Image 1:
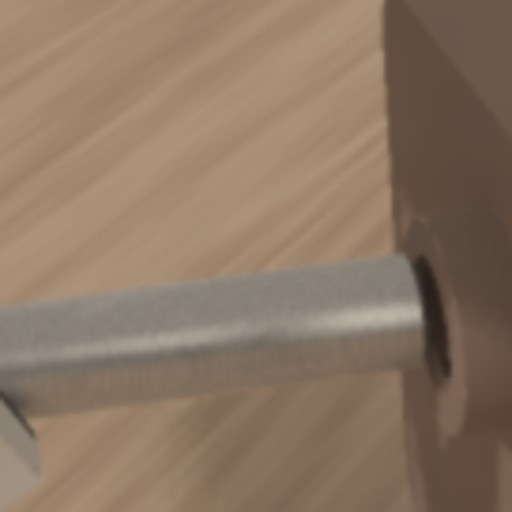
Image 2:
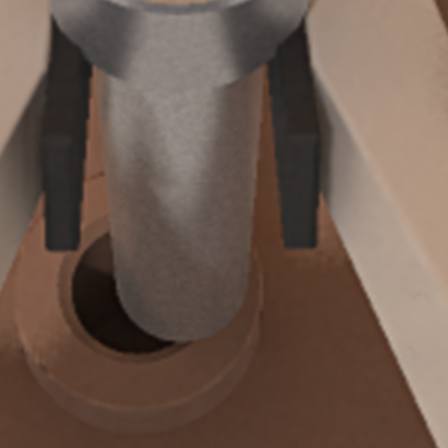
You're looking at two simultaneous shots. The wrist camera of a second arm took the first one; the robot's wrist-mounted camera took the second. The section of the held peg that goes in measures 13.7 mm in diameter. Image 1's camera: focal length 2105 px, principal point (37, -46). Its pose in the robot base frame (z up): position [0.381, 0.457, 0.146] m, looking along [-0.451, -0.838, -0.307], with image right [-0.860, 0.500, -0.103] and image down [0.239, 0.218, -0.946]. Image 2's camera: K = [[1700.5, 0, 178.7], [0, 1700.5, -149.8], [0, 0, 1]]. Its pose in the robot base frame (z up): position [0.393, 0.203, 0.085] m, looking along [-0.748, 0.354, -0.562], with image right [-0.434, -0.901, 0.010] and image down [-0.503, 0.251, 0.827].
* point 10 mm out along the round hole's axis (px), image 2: (135, 248)
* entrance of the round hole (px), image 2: (137, 283)
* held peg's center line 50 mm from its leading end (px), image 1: (4, 364)
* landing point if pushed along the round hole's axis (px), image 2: (181, 281)
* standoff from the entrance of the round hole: 0.5 mm
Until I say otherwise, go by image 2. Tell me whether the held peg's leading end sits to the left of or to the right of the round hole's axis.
right
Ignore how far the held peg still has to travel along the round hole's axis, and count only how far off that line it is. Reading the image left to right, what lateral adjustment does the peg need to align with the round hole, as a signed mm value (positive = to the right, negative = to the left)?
-4.6 mm
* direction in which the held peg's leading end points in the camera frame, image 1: [0.99, -0.12, 0.05]
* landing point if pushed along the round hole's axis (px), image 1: (421, 308)
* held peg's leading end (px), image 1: (417, 309)
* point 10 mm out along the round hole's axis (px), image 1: (348, 336)
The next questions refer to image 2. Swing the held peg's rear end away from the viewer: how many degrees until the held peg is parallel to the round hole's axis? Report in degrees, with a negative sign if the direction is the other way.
0
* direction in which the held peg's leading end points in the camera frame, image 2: [0.01, 0.56, 0.83]
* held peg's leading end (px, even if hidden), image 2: (181, 279)
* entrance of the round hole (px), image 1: (431, 325)
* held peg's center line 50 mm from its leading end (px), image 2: (179, 58)
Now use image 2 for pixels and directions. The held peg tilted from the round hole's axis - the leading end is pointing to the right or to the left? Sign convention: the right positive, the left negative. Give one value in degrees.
0
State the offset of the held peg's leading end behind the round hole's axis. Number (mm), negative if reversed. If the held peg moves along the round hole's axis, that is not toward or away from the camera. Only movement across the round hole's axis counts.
0.0
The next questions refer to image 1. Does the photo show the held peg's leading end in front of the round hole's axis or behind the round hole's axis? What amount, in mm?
behind, 4.1 mm
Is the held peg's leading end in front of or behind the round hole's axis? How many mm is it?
behind, 4.1 mm
